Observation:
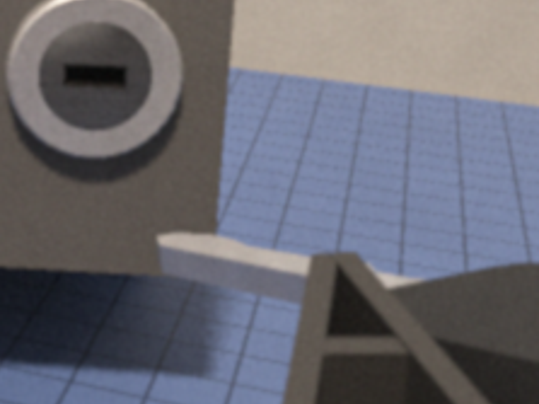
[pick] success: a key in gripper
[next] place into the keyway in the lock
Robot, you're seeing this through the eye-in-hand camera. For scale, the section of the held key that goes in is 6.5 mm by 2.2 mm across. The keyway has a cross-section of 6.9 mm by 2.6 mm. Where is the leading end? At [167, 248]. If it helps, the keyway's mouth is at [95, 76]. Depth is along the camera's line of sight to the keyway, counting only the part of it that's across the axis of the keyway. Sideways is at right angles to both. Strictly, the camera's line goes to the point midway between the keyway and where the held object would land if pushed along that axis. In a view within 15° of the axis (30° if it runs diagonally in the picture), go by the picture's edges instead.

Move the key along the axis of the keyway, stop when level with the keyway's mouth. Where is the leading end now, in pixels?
[95, 112]
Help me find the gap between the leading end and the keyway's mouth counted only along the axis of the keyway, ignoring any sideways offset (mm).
40.8
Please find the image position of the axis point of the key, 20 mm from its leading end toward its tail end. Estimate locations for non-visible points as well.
[358, 288]
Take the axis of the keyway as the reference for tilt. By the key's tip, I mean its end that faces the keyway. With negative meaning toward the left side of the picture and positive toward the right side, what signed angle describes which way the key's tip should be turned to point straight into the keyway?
+32°
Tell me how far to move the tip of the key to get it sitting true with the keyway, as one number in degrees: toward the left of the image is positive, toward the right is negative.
-32°
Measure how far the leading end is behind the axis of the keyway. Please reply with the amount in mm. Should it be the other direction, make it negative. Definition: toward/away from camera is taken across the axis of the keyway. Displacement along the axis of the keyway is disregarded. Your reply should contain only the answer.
3.6
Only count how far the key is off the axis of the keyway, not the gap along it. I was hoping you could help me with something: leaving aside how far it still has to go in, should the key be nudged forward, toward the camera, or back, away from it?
forward
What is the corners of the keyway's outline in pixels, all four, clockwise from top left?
[64, 63], [127, 66], [125, 89], [63, 86]
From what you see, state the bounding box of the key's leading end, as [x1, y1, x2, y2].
[157, 233, 177, 263]
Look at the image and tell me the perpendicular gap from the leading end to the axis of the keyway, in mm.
4.1
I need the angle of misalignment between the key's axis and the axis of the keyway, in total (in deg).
32
